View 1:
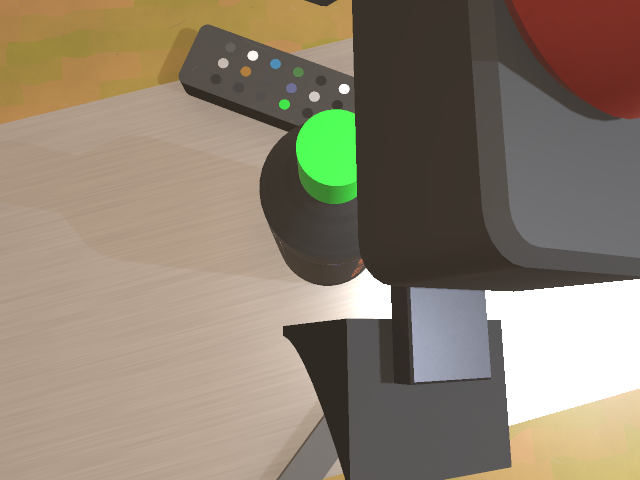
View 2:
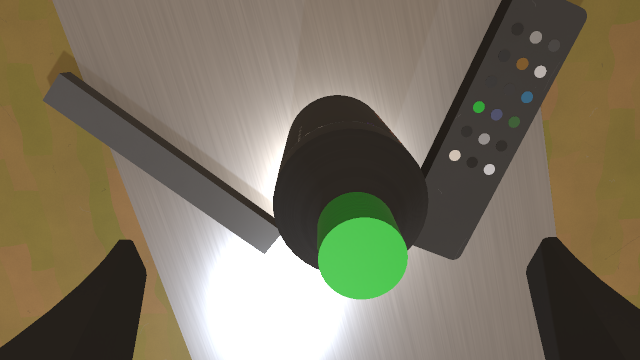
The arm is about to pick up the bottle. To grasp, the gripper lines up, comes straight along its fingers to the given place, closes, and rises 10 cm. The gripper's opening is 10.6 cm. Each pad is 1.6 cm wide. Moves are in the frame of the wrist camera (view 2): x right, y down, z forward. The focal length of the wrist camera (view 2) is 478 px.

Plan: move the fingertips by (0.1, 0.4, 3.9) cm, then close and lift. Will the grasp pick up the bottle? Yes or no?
Yes

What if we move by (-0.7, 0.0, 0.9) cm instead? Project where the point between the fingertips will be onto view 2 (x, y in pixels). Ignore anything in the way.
(311, 249)

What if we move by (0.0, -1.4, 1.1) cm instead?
(336, 201)
